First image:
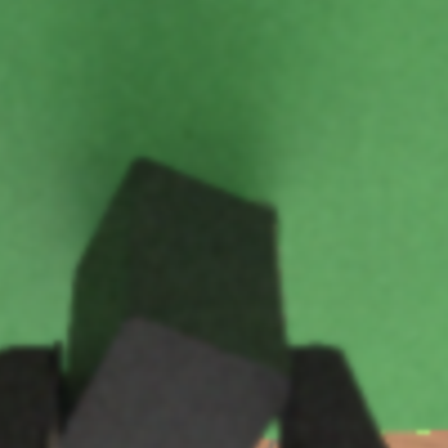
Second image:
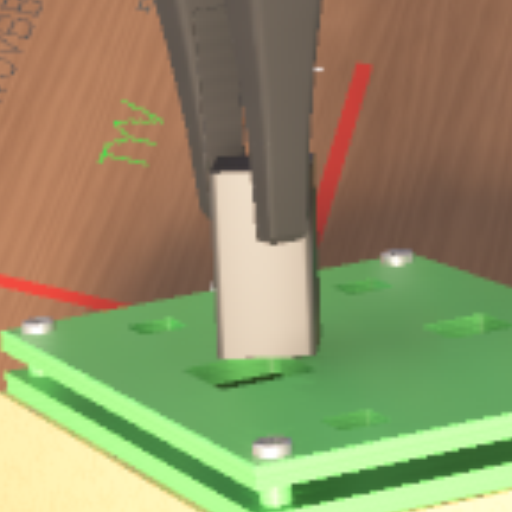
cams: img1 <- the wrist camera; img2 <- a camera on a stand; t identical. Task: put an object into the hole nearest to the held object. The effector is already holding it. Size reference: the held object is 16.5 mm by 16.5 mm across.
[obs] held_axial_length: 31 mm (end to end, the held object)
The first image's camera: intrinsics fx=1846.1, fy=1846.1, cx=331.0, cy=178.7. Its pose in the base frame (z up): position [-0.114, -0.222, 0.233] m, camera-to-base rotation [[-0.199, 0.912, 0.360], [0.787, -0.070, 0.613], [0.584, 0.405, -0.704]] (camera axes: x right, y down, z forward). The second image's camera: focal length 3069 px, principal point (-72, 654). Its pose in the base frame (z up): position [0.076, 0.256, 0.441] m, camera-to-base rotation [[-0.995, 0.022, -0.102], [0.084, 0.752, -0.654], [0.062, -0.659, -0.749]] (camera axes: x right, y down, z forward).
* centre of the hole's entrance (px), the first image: (197, 273)
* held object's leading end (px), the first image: (174, 246)
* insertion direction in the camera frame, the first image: [-0.08, -0.50, 0.86]
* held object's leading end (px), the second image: (270, 346)
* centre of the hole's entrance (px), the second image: (248, 370)
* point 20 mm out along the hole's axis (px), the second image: (238, 253)
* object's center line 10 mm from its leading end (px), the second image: (267, 288)
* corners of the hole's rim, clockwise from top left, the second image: (180, 369), (275, 350), (319, 370), (221, 390)
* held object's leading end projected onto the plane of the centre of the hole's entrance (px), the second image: (271, 361)
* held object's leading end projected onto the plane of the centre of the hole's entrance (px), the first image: (174, 233)

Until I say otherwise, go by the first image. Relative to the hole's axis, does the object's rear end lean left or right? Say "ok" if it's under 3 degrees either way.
ok

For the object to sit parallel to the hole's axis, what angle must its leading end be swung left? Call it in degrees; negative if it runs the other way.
0

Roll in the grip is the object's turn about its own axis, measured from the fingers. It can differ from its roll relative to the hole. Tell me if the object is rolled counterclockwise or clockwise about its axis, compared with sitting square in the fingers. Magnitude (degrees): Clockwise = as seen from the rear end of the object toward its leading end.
26 degrees clockwise

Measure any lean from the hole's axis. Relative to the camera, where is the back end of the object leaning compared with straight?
Toward the camera

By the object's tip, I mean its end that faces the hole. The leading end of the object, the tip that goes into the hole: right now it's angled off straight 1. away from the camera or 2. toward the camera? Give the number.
1

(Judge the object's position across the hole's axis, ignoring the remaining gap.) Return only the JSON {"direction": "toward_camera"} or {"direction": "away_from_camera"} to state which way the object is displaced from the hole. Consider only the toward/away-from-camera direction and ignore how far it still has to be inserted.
{"direction": "toward_camera"}

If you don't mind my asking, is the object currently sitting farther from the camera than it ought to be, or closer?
closer

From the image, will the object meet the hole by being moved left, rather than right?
No

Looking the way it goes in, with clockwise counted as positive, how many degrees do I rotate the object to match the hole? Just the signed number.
-28

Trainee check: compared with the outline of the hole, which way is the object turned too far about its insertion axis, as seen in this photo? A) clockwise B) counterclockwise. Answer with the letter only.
A

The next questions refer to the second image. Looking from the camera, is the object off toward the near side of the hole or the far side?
Far side

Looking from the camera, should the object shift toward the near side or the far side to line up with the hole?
Near side
